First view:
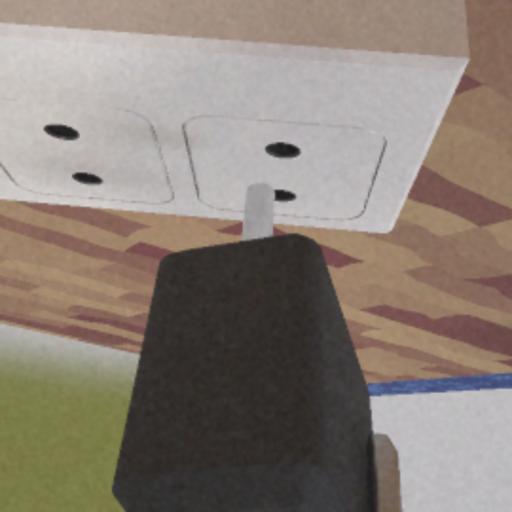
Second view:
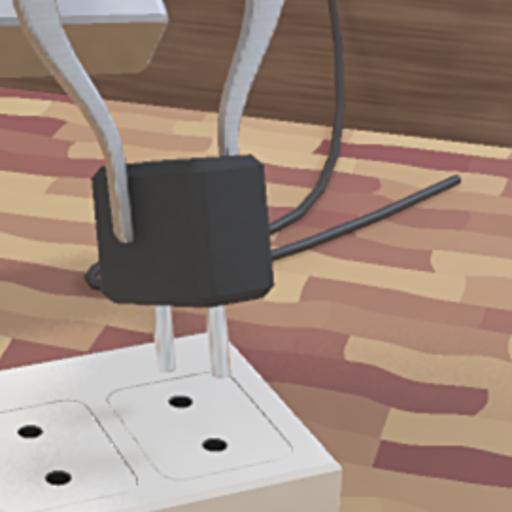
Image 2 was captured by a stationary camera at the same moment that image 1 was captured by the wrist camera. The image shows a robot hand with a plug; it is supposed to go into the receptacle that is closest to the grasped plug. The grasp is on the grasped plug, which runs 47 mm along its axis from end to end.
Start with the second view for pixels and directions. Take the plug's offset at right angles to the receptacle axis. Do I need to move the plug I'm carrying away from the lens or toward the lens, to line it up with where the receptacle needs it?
I need to move it toward the lens.
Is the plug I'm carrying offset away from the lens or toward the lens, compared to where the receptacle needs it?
It's offset away from the lens.
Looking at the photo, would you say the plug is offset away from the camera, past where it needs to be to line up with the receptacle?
Yes
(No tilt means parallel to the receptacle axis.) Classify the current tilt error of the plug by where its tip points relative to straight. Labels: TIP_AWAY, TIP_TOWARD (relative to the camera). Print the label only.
TIP_TOWARD
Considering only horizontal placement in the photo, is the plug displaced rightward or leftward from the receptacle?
It's displaced leftward.
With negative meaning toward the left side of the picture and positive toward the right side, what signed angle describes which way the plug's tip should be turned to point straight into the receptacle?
-7.0°
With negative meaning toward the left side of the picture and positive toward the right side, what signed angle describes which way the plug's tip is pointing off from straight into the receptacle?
+7.0°
